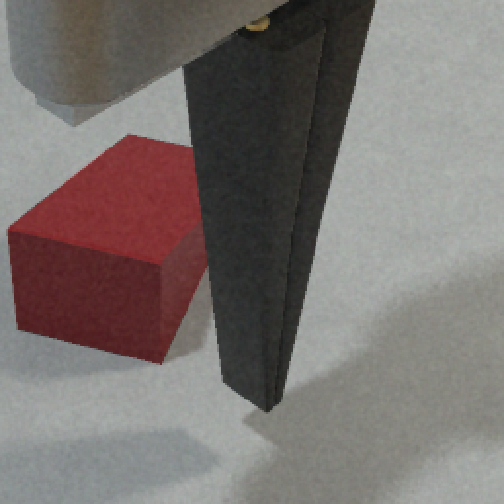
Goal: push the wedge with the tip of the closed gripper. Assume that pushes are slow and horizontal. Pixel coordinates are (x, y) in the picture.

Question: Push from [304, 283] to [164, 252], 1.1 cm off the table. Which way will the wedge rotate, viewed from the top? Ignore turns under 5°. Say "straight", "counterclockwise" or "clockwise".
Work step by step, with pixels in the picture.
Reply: In the picture, it goes mostly left.
The center of mass is at [127, 238]. Projected to the push's height, it's at [127, 244].
The push's line passes through the center of mass.
Pushing left, through the center of mass, slides it with almost no turn.
Answer: straight
